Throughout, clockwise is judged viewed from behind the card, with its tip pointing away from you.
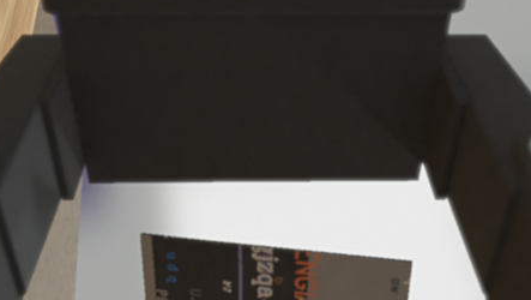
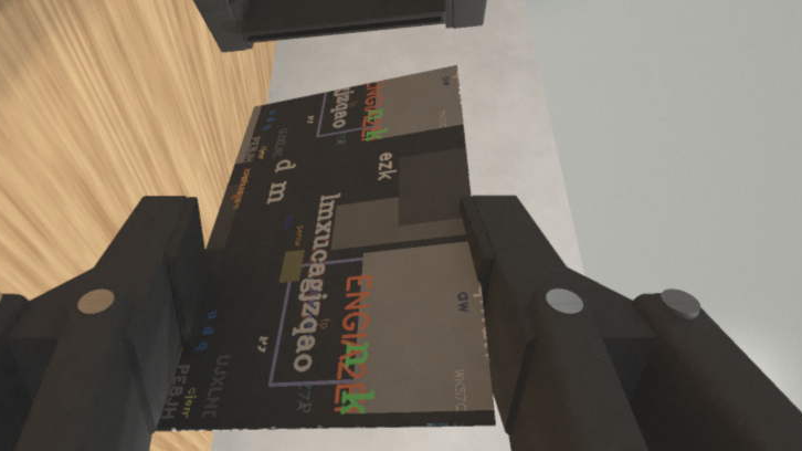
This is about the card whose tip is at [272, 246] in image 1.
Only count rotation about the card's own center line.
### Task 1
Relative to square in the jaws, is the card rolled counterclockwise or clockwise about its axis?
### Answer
Counterclockwise
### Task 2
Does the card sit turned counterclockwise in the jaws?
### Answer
Yes
